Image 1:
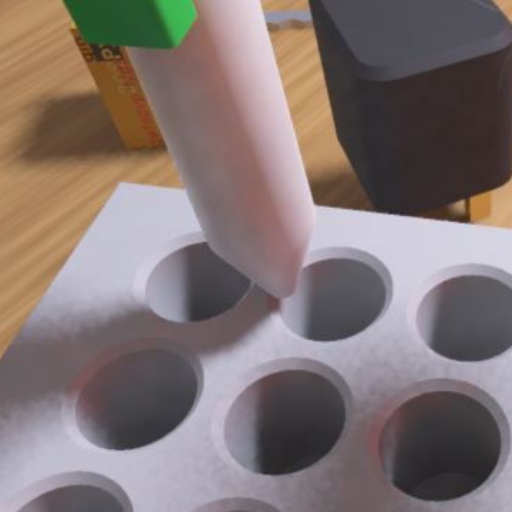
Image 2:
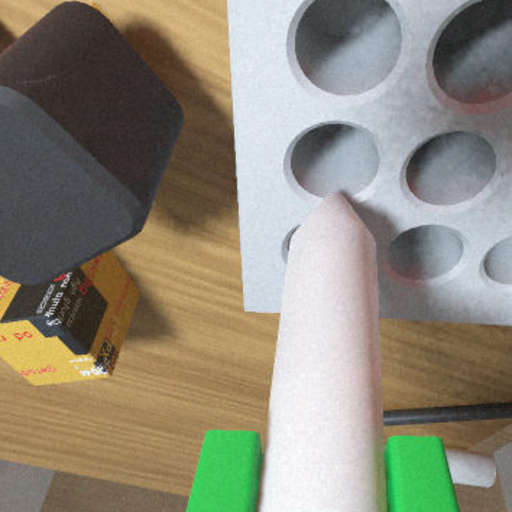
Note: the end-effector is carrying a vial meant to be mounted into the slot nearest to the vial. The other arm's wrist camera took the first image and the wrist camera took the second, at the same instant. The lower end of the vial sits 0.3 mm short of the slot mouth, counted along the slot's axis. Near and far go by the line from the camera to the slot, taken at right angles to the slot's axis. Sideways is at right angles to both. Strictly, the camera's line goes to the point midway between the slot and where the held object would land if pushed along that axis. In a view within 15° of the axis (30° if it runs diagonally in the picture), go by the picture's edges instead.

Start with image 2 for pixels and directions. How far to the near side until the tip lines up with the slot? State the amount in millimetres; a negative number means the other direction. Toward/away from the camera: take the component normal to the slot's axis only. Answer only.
9.3
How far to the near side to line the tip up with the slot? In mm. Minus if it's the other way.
9.3
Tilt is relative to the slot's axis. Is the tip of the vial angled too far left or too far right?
Too far right
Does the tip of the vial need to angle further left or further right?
Further left
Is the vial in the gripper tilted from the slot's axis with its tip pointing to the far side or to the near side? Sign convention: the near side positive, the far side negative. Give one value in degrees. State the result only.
1
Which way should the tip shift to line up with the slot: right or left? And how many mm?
right, 0.2 mm
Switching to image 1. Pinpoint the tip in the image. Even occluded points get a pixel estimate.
[283, 289]
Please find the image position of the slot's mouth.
[330, 292]
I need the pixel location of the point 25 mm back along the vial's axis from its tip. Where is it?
[250, 192]
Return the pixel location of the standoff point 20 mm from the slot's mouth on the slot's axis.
[311, 220]
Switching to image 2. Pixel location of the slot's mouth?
[334, 167]
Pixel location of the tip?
[334, 200]
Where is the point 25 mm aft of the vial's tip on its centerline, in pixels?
[331, 274]
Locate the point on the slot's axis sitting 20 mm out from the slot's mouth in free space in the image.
[336, 223]
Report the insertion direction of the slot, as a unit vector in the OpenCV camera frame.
[0.02, -0.72, 0.69]
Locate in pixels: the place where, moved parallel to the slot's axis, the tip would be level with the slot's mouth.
[334, 199]
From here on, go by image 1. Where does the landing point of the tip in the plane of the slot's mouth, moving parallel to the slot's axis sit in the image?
[283, 290]
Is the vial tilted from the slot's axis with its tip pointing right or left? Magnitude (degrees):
0 degrees
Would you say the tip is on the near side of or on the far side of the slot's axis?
far side
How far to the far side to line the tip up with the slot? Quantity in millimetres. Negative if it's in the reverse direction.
-4.0
